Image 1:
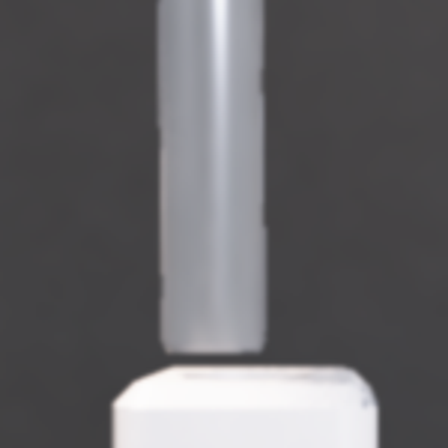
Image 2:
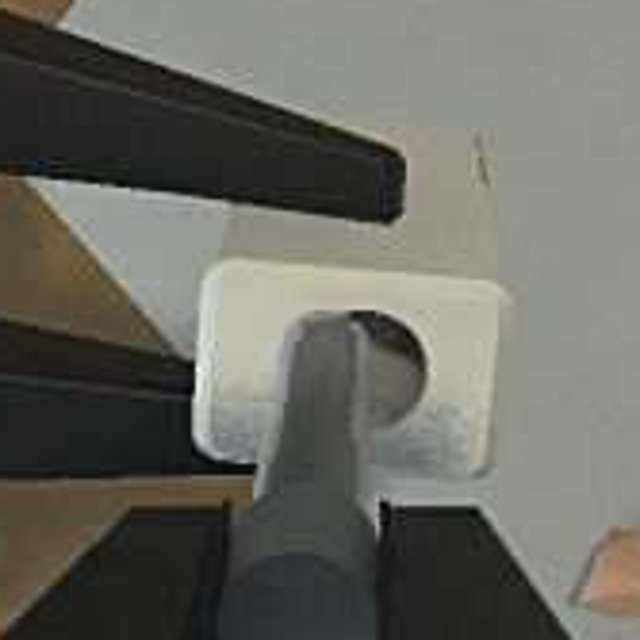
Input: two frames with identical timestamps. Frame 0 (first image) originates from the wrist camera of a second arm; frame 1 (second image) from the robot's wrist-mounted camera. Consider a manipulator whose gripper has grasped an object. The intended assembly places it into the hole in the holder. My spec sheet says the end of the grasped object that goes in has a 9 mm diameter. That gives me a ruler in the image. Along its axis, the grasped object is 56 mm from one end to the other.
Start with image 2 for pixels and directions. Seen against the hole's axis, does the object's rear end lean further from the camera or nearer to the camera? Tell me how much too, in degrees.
nearer, 1°
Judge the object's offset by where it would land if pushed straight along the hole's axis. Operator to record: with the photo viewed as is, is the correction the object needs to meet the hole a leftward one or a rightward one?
Rightward
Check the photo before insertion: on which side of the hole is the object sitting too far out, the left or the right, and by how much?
The left, 3.9 mm
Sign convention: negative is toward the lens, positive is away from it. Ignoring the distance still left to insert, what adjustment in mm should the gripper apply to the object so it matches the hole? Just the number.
2.6
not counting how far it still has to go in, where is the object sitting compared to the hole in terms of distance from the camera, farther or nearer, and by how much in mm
nearer, 2.6 mm
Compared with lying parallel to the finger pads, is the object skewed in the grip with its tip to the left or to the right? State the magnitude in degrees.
0°
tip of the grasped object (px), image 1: [214, 351]
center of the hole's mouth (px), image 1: [245, 375]
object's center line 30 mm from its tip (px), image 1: [210, 13]
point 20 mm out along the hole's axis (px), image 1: [245, 156]
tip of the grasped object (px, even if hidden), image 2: [325, 351]
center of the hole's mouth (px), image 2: [363, 371]
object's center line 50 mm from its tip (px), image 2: [302, 583]
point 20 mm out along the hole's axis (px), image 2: [359, 450]
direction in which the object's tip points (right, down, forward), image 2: [0.02, -0.25, 0.97]
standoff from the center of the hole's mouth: 2.3 mm
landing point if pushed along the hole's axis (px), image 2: [326, 343]
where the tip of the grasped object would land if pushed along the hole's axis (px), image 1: [213, 377]
